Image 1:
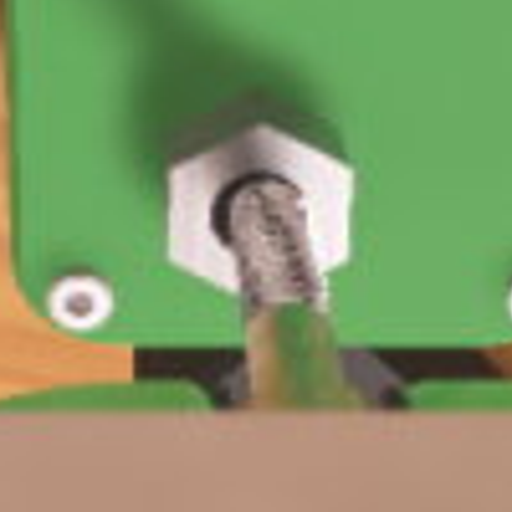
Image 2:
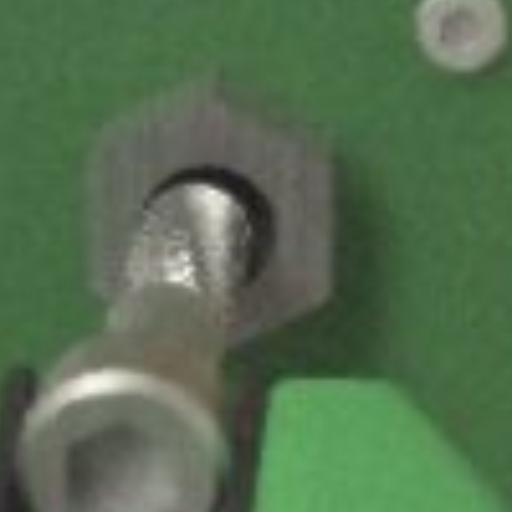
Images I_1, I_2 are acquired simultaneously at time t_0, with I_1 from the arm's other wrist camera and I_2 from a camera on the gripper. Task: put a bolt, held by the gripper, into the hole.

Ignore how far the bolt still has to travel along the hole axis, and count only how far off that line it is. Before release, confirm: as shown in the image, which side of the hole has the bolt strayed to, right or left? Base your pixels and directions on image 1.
Right
